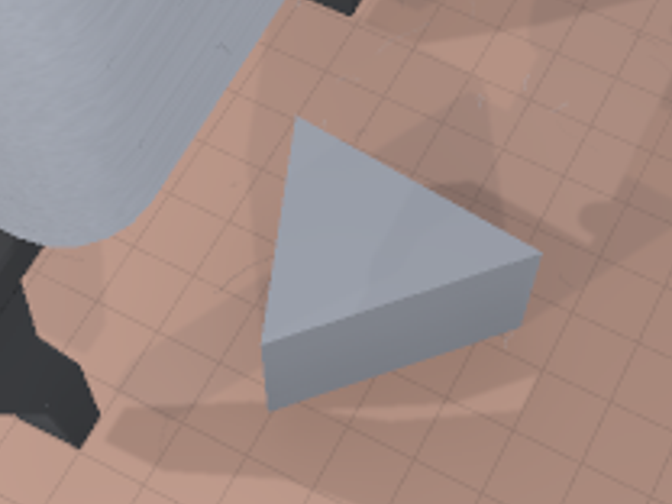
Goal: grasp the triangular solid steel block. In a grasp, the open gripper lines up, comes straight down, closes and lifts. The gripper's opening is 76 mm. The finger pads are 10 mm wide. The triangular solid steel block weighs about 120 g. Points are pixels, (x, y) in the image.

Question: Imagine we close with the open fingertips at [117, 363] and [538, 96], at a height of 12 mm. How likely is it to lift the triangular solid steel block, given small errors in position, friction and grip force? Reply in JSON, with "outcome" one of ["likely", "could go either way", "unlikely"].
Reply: {"outcome": "could go either way"}
